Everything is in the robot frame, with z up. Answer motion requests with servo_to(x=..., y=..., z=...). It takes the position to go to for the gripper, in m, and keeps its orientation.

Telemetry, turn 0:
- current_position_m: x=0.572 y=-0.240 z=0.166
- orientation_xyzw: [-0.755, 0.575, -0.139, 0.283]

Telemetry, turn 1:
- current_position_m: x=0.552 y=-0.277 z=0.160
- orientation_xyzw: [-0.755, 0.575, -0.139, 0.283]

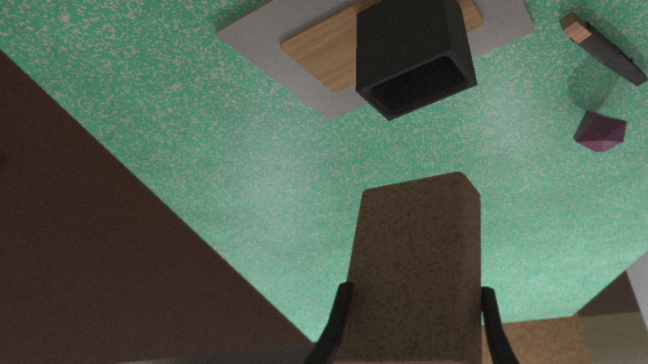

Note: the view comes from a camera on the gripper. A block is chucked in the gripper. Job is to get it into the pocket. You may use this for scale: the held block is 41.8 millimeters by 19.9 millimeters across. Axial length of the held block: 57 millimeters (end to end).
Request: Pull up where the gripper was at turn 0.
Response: x=0.572 y=-0.240 z=0.166

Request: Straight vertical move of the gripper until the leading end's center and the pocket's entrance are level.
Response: servo_to(x=0.552, y=-0.277, z=0.098)

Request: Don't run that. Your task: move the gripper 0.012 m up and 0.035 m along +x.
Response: servo_to(x=0.587, y=-0.277, z=0.172)

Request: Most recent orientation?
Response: [-0.755, 0.575, -0.139, 0.283]
